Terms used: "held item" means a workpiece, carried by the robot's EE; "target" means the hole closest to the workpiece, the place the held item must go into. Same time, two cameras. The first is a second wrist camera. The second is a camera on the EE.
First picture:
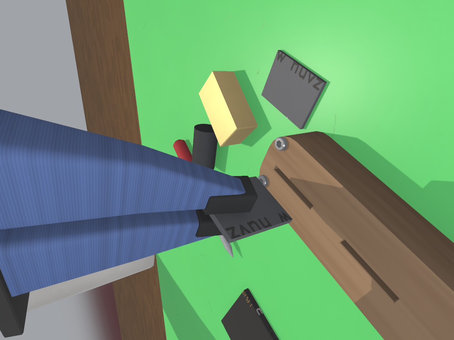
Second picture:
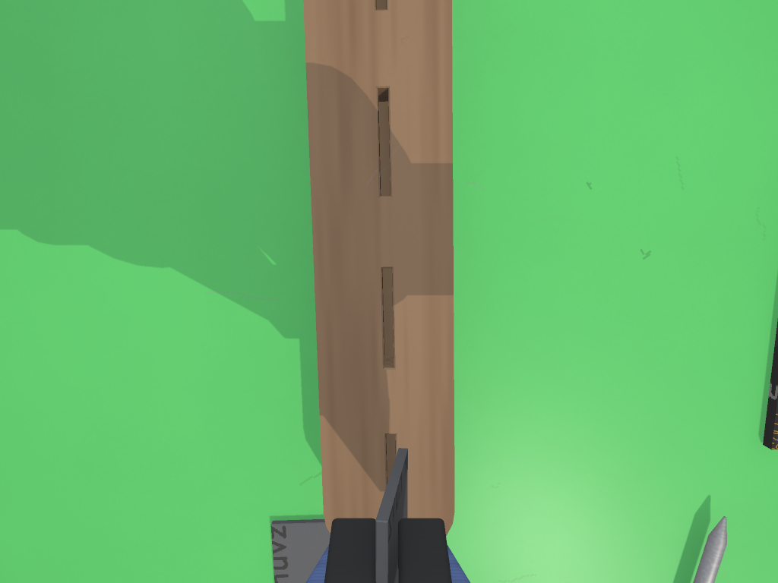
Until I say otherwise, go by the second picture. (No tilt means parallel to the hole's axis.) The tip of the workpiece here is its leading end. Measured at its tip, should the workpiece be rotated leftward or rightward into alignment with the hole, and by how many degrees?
Leftward, 8°

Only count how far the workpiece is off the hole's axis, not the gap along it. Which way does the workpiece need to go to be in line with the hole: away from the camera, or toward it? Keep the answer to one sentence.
It needs to go away from the camera.

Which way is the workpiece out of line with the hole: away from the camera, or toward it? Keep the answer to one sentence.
It is out of line toward the camera.

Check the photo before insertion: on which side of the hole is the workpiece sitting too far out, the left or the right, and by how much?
The right, 3 mm

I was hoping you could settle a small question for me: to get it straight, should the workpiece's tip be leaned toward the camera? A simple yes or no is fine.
Yes

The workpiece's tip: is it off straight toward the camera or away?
Away, by 2°.
